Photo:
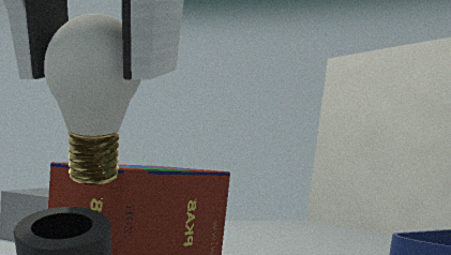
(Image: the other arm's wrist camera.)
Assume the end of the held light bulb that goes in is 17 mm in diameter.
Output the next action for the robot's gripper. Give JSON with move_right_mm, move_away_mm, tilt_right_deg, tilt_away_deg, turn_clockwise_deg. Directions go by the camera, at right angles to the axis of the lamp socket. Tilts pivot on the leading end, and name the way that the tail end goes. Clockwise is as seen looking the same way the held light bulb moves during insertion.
{"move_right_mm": -11.1, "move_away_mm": -25.5, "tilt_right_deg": -3, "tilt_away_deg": 5, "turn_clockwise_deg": 0}
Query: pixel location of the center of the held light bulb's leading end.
(93, 175)
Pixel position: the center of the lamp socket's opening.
(61, 225)
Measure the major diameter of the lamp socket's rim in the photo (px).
62 px
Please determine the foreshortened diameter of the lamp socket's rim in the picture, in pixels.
26 px
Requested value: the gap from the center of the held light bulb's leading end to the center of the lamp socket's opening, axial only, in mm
5.9 mm
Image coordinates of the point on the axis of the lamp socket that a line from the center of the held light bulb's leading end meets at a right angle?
(60, 206)
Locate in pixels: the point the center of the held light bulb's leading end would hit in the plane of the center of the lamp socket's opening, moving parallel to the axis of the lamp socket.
(94, 191)
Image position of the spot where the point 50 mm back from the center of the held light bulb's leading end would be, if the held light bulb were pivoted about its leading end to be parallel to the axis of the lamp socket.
(84, 15)
